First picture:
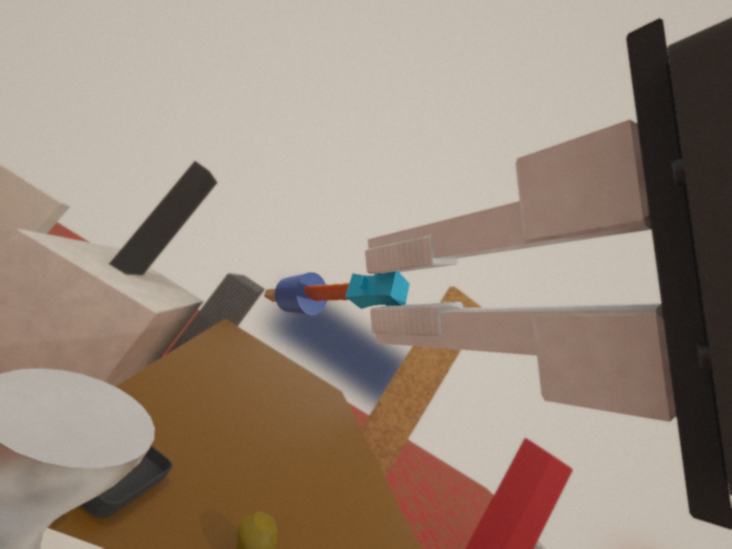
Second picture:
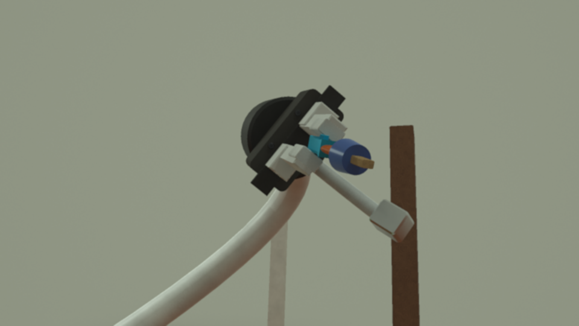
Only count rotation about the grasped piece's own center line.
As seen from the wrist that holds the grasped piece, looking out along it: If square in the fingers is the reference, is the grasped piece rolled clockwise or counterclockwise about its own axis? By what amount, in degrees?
Clockwise, 30 degrees
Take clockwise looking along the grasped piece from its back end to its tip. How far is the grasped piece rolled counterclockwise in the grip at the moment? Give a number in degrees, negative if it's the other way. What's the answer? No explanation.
-30
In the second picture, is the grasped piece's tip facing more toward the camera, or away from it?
Toward
